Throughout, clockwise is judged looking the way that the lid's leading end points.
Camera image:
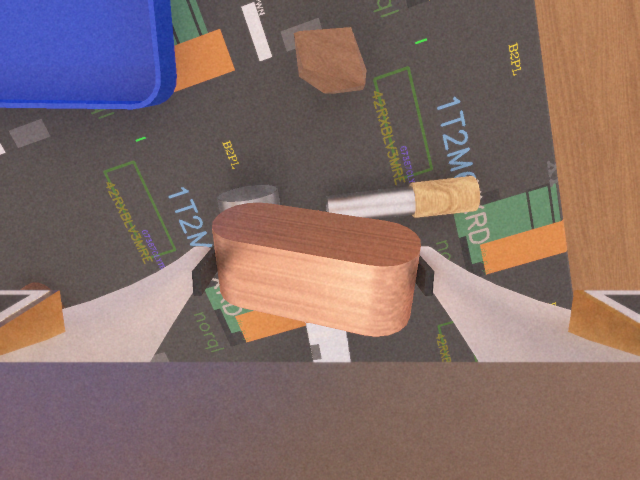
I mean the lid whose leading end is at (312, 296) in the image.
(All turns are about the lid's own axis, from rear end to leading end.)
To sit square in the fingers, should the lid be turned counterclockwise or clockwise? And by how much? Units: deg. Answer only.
counterclockwise, 18 degrees
